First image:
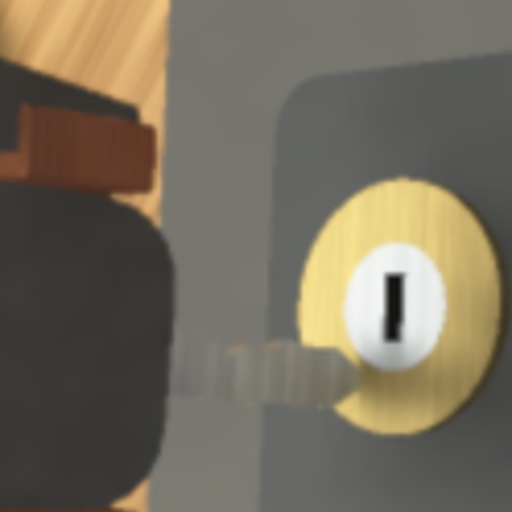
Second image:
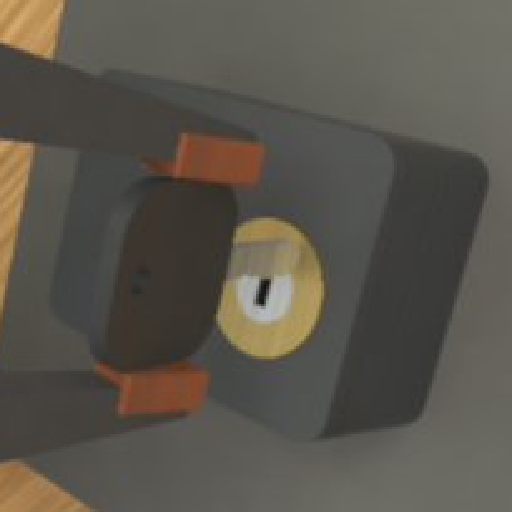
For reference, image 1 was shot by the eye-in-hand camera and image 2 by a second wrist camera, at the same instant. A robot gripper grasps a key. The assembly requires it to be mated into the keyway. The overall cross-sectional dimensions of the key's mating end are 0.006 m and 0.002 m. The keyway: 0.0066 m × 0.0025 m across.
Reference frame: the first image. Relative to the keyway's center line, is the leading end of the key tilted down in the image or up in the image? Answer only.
Down
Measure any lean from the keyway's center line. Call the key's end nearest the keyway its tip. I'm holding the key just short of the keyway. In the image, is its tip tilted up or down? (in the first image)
Down
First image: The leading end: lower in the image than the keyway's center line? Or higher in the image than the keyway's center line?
Lower
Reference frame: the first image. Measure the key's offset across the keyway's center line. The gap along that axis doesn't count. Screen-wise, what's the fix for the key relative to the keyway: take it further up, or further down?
Take it further up on the screen.
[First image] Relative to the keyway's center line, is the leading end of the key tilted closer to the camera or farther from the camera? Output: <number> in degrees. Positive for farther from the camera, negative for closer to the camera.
-8
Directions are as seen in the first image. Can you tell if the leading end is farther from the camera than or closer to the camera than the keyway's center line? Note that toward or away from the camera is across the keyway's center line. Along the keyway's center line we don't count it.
Farther
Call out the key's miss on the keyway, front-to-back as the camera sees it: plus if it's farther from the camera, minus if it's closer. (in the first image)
+4 mm
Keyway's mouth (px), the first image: (394, 307)
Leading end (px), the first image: (353, 379)
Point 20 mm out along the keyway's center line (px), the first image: (243, 296)
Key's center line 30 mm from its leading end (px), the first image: (91, 353)
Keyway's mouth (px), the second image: (264, 288)
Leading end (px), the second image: (292, 256)
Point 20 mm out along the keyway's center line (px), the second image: (186, 288)
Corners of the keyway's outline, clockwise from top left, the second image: (263, 267), (274, 271), (265, 308), (253, 303)
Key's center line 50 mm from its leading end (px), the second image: (106, 280)
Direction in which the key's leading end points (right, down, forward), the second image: [0.61, -0.07, 0.79]
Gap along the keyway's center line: 0 mm
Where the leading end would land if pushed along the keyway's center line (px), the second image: (293, 256)
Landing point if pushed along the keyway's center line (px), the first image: (355, 379)
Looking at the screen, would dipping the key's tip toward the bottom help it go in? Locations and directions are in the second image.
Yes
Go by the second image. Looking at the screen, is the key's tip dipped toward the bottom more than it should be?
No
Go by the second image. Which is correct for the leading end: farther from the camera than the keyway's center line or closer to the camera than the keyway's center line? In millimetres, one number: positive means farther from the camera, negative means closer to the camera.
-6
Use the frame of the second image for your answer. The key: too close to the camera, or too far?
Too close
